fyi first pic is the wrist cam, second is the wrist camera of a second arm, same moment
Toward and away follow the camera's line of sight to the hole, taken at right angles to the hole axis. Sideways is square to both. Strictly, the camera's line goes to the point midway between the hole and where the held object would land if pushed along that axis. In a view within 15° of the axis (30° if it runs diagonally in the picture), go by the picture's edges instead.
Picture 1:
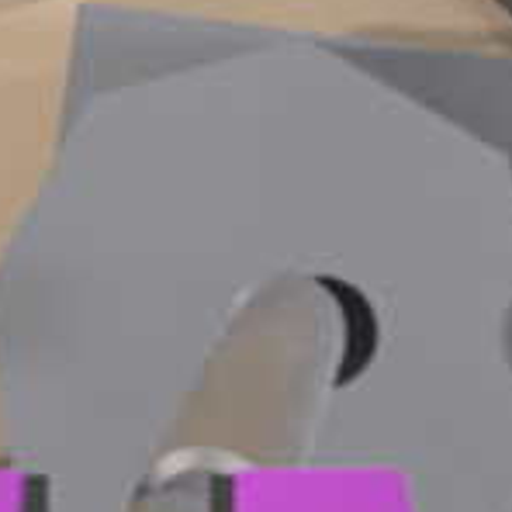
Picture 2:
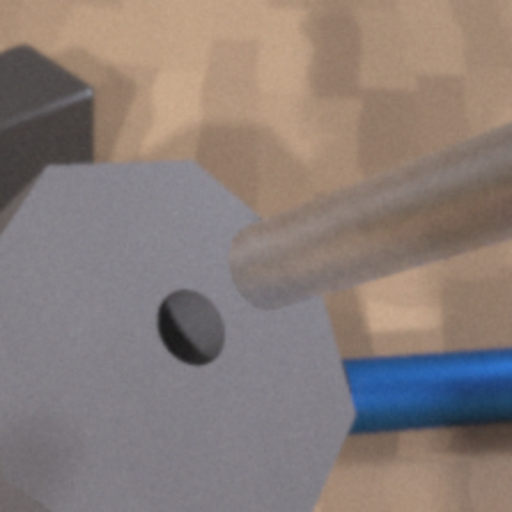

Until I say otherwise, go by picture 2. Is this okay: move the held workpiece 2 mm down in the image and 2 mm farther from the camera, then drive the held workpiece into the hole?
No. Tilt the held workpiece's tail end 8° up in the image, pivoting on its leading end. Then make that move, and guide it straight in.
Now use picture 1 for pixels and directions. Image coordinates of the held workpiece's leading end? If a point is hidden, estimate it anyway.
[287, 328]
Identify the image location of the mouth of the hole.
[324, 332]
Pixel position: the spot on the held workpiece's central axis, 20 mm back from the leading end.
[259, 396]
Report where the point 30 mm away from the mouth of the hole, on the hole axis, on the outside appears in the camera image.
[293, 372]
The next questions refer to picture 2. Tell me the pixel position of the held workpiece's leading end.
[257, 269]
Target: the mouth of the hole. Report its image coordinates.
[191, 327]
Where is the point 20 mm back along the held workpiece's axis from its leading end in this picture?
[384, 225]
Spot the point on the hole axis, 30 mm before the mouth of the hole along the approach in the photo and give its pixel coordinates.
[336, 242]
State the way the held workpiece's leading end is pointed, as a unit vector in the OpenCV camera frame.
[-0.54, 0.12, 0.83]
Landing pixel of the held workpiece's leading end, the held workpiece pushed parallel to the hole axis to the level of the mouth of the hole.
[173, 320]
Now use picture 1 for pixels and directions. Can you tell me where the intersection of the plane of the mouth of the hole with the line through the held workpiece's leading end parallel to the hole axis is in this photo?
[307, 307]
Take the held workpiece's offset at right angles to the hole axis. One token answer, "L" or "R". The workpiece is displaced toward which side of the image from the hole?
L
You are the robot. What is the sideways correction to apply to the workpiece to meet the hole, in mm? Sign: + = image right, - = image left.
+2 mm
